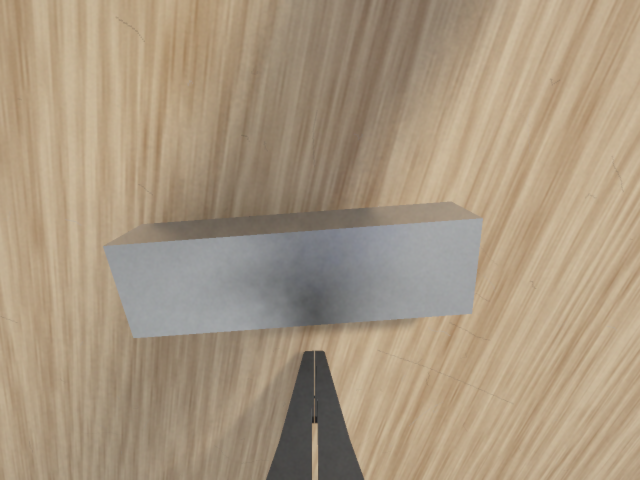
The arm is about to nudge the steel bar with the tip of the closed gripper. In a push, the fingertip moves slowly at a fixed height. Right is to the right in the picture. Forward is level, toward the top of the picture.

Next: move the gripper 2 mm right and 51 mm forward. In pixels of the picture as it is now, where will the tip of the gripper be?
(317, 252)

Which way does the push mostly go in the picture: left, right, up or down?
up

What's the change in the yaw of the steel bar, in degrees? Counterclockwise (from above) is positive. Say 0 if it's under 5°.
12

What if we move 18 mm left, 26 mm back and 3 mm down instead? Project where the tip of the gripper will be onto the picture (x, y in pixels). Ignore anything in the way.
(278, 391)

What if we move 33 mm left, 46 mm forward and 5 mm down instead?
(237, 260)

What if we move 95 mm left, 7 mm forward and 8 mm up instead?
(94, 356)

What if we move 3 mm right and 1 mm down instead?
(320, 352)

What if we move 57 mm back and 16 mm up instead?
(315, 473)
